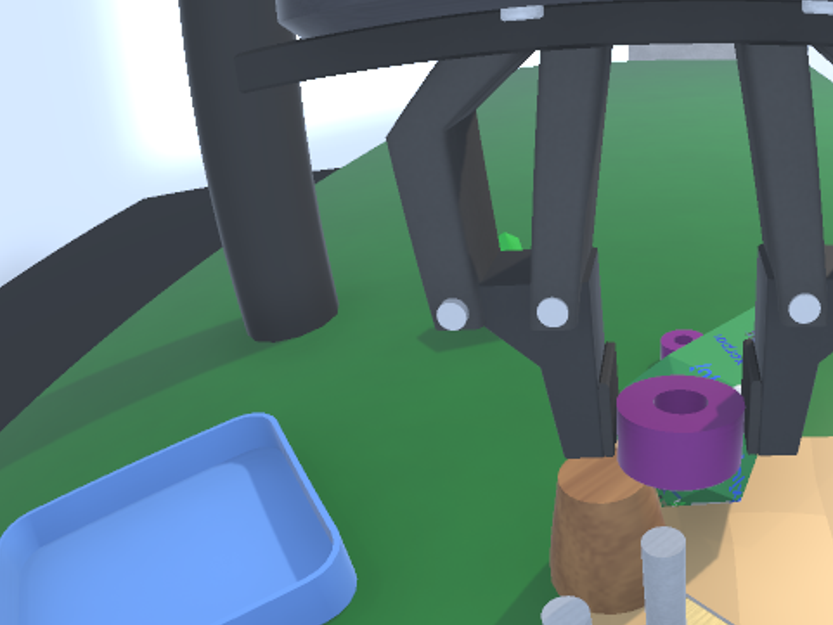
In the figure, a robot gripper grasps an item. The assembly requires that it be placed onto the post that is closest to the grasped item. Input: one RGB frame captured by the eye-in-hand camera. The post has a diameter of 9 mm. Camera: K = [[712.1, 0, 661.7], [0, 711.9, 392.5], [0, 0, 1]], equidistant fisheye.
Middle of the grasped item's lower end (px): x=679, y=457
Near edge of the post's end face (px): x=663, y=557
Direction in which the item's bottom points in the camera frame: [-0.01, 0.90, 0.43]
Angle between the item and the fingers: 7°
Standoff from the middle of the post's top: 23.2 mm
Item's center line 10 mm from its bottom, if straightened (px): x=678, y=410
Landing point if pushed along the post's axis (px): x=680, y=550
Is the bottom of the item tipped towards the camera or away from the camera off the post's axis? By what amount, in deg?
Towards, 7°
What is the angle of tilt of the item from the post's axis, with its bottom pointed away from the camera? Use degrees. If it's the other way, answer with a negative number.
-7
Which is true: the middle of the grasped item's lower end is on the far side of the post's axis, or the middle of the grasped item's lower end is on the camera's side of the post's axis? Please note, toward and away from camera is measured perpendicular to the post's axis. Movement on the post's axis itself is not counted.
Camera's side
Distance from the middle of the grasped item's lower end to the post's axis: 4.3 mm
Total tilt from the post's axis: 7°
